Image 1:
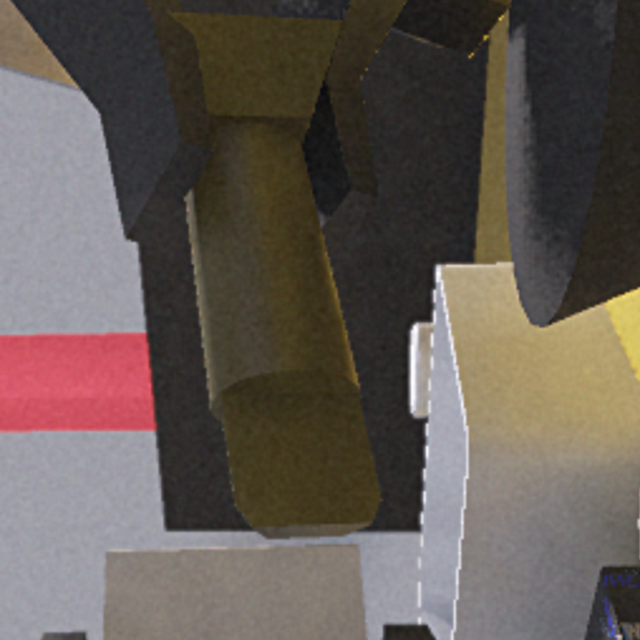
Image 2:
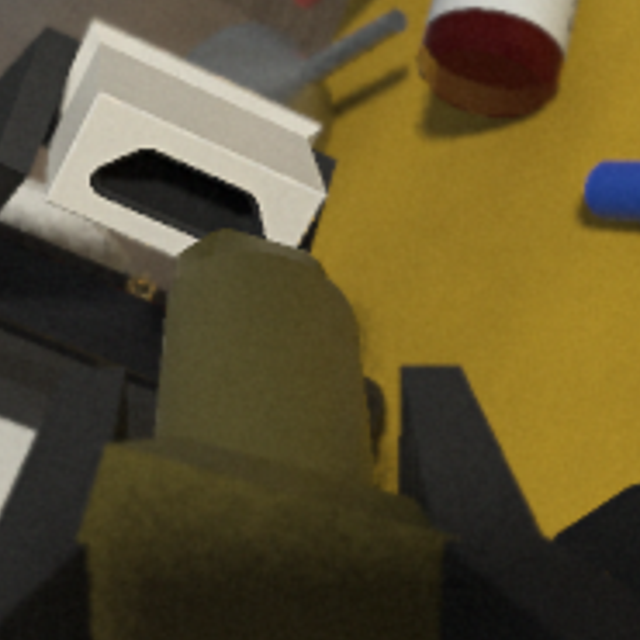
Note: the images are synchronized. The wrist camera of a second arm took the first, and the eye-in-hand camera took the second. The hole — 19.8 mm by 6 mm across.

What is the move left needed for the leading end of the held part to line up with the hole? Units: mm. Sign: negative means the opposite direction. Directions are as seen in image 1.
9
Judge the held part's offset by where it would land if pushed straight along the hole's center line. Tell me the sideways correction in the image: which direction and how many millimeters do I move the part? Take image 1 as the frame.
Left, 9 mm
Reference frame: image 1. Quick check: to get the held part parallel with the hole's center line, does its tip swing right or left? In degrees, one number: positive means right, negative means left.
-6
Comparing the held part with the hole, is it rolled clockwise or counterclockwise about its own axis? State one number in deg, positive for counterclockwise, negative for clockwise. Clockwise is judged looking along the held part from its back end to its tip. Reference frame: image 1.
10
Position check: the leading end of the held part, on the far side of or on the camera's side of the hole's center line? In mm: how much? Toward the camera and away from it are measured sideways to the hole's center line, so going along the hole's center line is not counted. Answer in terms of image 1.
0 mm
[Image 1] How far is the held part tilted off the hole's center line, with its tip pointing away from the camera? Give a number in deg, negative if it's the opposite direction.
0
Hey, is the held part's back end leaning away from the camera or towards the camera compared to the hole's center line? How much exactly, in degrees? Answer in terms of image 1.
0°
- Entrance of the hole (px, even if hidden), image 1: (232, 571)
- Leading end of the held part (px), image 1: (309, 531)
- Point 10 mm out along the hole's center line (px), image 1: (230, 495)
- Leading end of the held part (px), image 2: (261, 252)
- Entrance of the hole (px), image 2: (186, 199)
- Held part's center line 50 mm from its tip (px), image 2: (264, 488)
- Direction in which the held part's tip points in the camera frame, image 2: [0.01, -0.33, 0.95]
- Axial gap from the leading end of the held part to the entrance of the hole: 5 mm
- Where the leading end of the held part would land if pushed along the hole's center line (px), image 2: (257, 235)
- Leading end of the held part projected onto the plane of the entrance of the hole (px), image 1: (311, 567)
